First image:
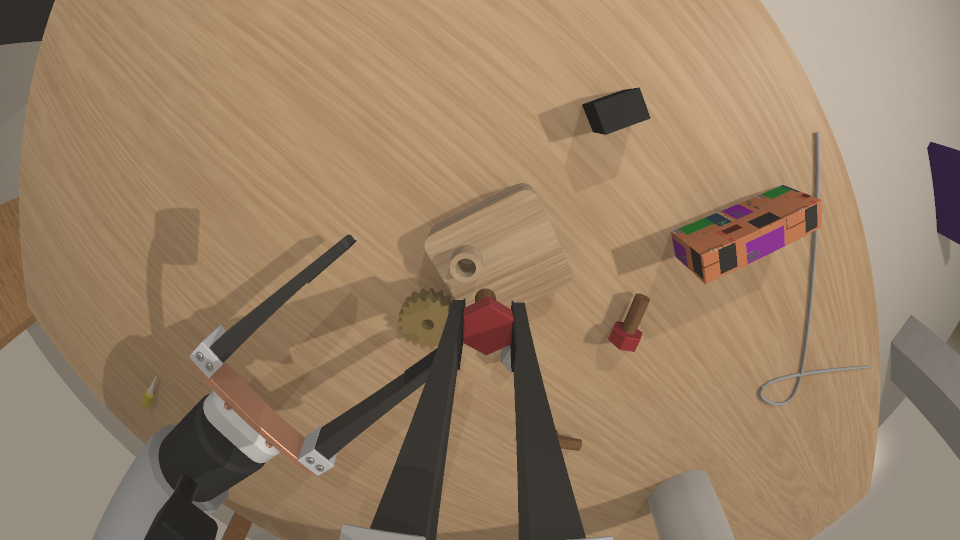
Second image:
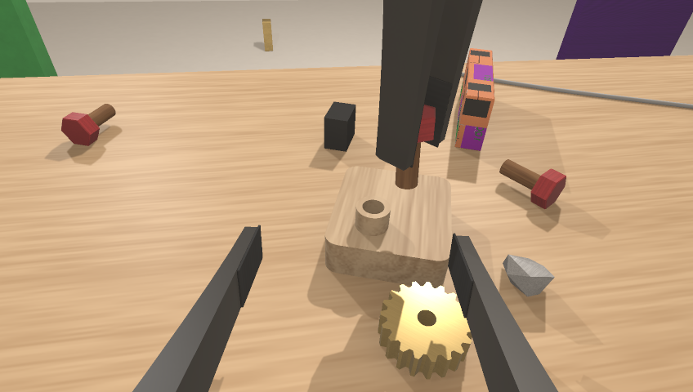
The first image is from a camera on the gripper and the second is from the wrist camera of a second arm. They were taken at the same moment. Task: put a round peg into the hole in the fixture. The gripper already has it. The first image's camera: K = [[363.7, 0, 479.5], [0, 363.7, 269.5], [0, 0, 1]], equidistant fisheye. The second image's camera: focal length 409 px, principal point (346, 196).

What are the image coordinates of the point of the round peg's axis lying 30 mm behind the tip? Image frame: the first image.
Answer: (487, 327)
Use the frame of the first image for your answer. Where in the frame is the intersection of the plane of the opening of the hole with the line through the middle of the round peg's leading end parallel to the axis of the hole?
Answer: (485, 286)
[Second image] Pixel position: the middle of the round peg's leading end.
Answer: (406, 183)
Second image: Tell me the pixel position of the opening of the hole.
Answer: (373, 206)
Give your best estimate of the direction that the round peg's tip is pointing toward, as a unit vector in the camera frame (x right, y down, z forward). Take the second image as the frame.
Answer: [0.02, 0.84, 0.54]
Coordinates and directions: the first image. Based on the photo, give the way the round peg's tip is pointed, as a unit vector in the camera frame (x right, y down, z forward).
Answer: [-0.01, -0.31, 0.95]
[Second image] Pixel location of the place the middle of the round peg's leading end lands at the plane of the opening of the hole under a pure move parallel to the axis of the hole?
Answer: (403, 205)
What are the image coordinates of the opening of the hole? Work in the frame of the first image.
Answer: (465, 268)
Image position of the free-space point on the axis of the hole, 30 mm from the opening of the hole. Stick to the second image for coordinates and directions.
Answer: (378, 150)
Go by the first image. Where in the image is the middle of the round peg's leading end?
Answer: (485, 298)
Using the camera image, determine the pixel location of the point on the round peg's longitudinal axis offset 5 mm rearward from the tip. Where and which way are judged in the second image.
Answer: (407, 173)
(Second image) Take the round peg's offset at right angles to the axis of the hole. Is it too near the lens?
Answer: No
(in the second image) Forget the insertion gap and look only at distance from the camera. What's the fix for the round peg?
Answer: Move it toward the camera.
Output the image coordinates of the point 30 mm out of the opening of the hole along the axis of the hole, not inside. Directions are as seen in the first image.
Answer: (461, 297)
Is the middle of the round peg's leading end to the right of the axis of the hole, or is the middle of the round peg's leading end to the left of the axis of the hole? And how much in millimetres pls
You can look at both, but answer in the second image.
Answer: right, 13.3 mm
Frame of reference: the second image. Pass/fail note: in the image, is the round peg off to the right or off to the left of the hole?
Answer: Off to the right
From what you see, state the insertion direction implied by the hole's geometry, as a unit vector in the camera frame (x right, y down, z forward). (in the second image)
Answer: [-0.03, 0.78, 0.62]
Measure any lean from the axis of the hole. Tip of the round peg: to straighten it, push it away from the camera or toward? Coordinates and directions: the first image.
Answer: Toward
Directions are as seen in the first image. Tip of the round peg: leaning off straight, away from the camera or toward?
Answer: Away
